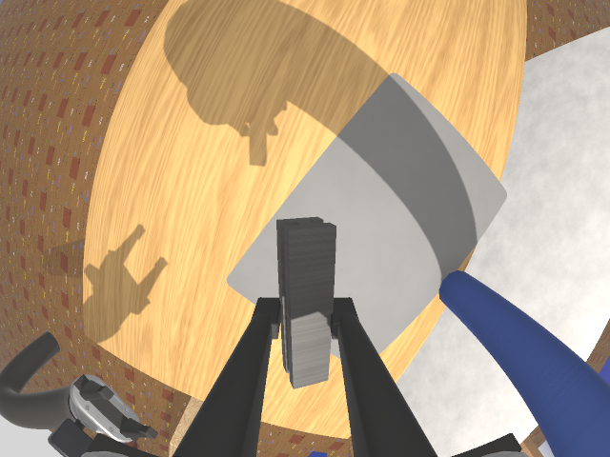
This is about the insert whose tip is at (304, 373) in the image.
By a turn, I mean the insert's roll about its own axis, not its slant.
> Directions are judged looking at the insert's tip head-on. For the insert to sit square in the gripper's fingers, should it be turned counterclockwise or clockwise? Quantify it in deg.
counterclockwise, 19.7 degrees
